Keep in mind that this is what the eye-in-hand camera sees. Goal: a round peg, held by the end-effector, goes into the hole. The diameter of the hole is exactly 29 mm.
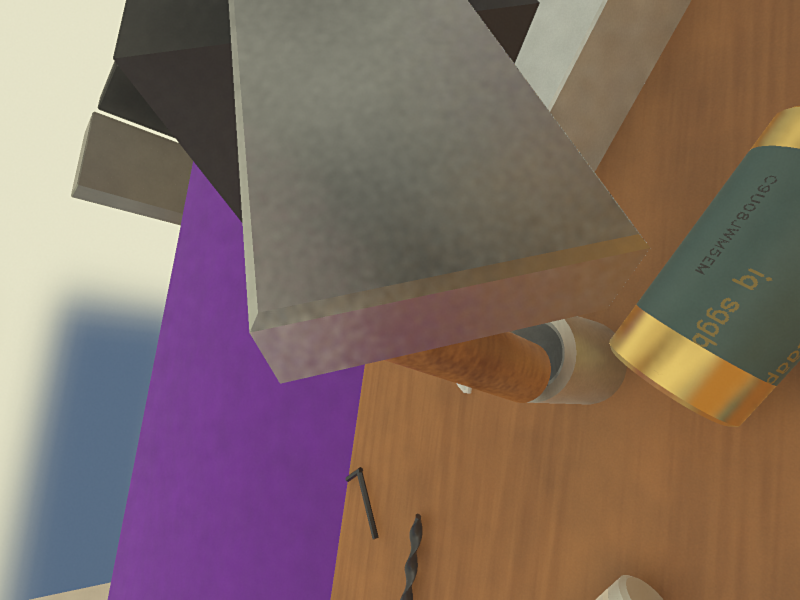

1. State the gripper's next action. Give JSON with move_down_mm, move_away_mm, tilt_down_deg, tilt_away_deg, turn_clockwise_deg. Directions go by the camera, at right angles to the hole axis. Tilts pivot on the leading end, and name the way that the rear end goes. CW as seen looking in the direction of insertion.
{"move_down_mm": -8.9, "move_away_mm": 2.2, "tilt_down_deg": 9, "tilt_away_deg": -5, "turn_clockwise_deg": 0}
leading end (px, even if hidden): (526, 373)
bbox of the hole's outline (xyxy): [502, 320, 560, 386]
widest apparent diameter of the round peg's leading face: 52 px
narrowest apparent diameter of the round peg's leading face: 43 px
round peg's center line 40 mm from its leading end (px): (462, 348)
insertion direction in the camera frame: [0.75, 0.17, 0.64]
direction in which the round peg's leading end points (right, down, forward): [0.77, 0.33, 0.55]
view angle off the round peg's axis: 38°
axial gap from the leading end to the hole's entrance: 4.3 mm
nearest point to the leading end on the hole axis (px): (524, 351)
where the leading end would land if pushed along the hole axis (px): (531, 373)
